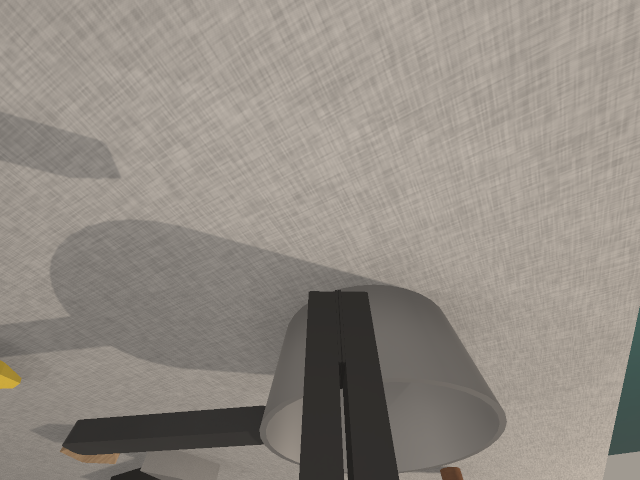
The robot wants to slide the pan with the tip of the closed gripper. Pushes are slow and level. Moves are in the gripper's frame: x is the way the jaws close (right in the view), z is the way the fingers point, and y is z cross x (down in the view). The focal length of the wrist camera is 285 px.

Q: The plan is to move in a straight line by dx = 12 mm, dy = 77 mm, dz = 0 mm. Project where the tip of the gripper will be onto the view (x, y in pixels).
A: [352, 398]

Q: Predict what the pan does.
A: It slides along with almost no turn.

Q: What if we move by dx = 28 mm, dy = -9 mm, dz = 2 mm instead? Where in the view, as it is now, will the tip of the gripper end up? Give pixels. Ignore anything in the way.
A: [412, 284]

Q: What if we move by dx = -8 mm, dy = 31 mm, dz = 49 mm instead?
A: [318, 275]

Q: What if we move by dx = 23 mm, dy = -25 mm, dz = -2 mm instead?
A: [409, 257]
